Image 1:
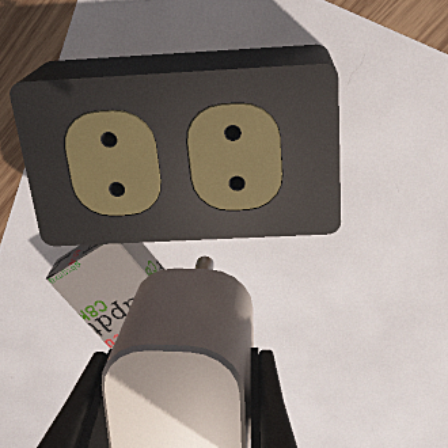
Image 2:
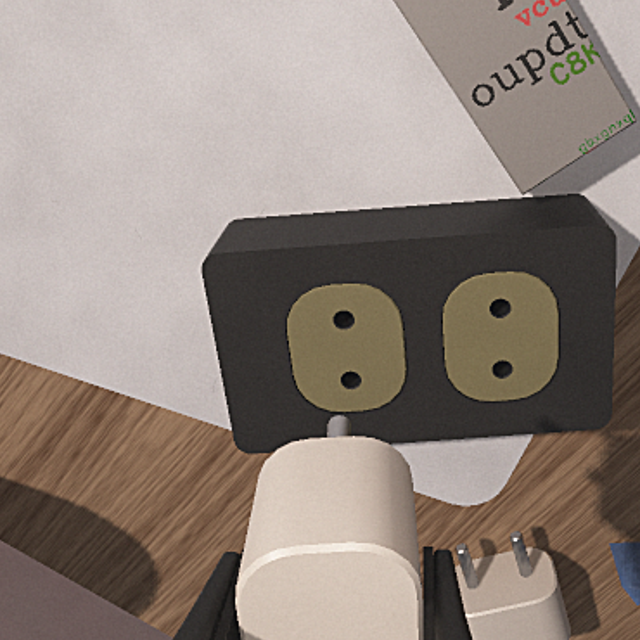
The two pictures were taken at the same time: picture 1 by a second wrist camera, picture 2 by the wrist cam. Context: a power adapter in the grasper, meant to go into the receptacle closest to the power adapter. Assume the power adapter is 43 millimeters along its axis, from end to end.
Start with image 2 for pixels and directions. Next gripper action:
Tilt the power adapter's tail end 2.4° to the left, pivoting on its tip. Roll it 2.7° anticlockwise, as seen from its tail end. Move the power adapter 2.2 mm to the left and 9.9 mm further from the camera. Then slide it straight in.
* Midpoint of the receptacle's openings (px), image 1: (234, 158)
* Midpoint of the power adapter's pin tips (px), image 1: (207, 295)
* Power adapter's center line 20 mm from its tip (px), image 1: (194, 350)
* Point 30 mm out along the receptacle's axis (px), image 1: (229, 198)
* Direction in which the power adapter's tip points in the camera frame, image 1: [0.08, -0.33, 0.94]
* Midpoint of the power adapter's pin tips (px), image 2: (342, 464)
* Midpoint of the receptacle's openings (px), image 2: (347, 350)
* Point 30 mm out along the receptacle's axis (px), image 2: (339, 409)
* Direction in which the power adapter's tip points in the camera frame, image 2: [-0.06, -0.39, 0.92]
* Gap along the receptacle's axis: 64.9 mm
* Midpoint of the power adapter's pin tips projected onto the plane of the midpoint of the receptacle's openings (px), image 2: (359, 319)
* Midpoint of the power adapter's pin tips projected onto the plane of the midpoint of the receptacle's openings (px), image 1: (224, 183)
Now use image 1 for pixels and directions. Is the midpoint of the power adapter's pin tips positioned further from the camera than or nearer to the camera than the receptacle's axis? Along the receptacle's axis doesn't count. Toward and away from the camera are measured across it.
Further
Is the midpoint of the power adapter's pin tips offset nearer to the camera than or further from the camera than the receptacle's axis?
Further
